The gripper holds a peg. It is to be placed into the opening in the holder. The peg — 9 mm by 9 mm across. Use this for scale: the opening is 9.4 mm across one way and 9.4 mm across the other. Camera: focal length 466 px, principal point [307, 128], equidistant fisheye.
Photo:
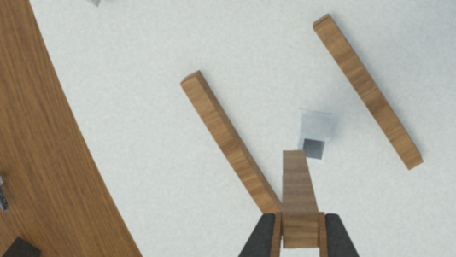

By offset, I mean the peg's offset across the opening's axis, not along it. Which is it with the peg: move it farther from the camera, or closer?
Move it farther from the camera, 1.0 mm.

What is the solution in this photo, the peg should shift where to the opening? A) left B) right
B

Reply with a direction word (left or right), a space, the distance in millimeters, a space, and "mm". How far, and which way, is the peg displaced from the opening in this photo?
left 8.1 mm

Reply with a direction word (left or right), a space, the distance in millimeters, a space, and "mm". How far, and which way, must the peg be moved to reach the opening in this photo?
right 8.1 mm

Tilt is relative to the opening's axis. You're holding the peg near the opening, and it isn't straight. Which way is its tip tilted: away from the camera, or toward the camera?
away

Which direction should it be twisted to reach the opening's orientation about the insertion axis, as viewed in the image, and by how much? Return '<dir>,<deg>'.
clockwise,9

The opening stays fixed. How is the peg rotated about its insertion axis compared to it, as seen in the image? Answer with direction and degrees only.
counterclockwise 9 degrees

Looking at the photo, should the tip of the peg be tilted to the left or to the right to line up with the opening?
To the right.

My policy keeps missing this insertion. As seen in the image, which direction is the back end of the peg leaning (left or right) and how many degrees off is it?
Right, 3 degrees

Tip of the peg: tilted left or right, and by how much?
Left by 3°
